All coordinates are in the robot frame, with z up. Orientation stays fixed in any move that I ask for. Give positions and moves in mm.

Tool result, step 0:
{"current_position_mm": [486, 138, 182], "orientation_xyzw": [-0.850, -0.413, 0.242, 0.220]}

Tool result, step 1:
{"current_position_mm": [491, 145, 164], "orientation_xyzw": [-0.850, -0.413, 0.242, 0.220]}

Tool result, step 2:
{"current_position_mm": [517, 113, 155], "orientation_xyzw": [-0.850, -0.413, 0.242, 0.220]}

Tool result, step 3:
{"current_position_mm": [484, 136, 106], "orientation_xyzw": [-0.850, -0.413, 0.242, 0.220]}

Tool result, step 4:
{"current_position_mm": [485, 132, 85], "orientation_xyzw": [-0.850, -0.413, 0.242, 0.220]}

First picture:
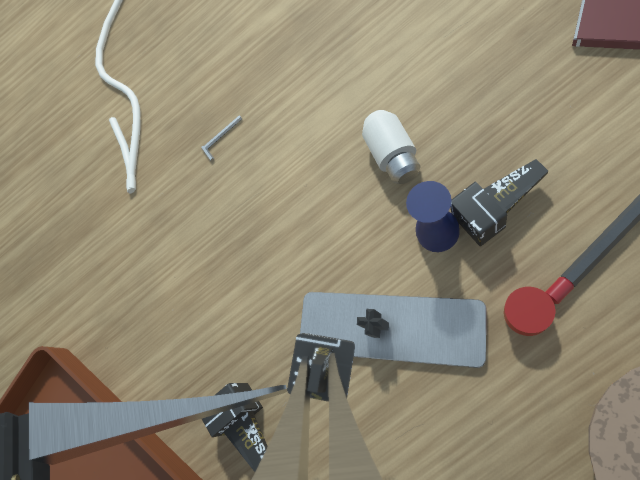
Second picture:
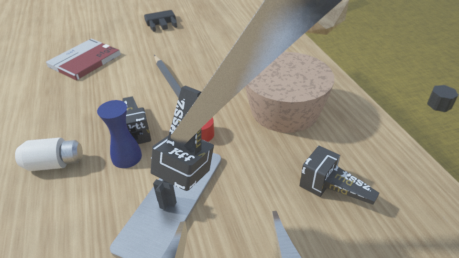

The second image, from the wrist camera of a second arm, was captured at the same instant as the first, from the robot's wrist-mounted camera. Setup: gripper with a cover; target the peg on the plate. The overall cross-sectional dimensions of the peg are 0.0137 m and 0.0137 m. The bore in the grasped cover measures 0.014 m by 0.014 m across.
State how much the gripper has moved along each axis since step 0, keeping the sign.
[-1, -6, -97]

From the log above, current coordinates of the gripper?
[485, 132, 85]
